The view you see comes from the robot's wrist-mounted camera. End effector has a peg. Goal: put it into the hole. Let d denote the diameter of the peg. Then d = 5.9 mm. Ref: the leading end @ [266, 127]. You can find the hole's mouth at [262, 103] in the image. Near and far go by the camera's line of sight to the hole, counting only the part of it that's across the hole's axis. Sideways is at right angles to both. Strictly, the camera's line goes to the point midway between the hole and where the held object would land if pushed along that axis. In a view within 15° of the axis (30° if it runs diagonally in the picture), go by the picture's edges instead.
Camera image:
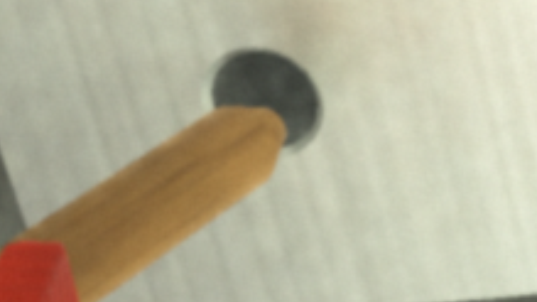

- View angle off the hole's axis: 31°
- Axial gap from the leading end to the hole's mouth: 5.1 mm
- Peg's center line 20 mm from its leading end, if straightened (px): [162, 266]
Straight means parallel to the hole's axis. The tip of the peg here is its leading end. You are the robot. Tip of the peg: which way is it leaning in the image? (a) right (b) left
a
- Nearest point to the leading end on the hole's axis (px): [238, 134]
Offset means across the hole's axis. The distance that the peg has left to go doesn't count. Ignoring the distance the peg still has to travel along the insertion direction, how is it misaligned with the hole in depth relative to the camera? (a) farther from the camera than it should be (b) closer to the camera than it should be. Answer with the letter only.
b
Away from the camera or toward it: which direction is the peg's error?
Toward the camera.
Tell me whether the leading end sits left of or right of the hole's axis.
Right
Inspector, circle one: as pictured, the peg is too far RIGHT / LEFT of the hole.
Right
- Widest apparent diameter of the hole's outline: 111 px
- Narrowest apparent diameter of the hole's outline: 92 px
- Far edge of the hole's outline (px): [234, 140]
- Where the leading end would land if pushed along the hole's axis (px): [289, 96]
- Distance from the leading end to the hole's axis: 2.1 mm
